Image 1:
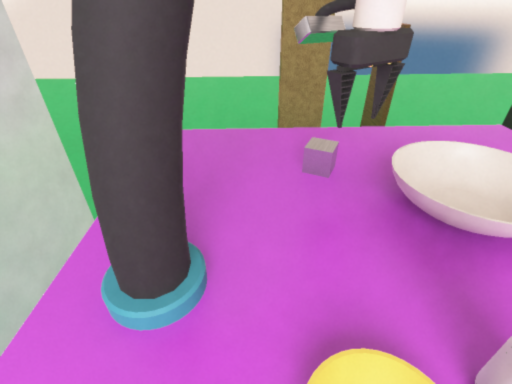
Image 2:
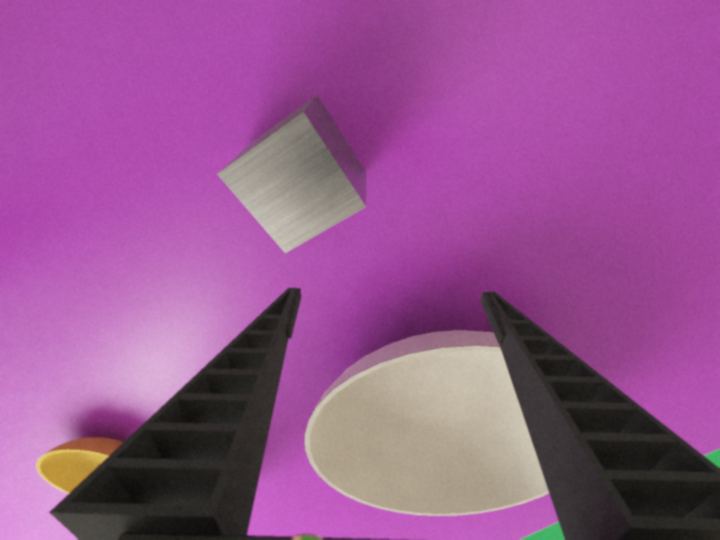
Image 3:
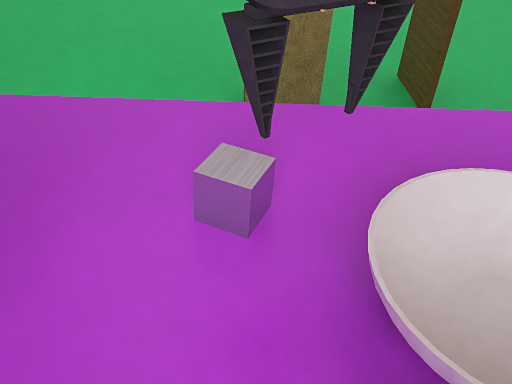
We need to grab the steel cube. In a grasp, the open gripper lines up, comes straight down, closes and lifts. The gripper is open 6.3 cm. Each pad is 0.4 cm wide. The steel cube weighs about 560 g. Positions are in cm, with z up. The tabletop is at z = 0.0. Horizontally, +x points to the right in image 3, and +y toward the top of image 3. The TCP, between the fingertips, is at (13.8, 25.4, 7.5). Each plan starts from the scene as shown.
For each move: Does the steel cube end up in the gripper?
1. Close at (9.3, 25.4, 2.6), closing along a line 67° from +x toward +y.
Yes
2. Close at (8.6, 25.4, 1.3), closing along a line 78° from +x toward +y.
Yes
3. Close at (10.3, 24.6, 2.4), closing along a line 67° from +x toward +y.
Yes
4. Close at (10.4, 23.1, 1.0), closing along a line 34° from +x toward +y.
No
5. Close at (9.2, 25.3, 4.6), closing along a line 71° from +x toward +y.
No
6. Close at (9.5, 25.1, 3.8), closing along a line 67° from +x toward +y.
Yes
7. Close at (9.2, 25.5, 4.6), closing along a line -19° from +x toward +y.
No
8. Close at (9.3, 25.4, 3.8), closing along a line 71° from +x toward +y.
Yes
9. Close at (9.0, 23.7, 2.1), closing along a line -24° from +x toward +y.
Yes
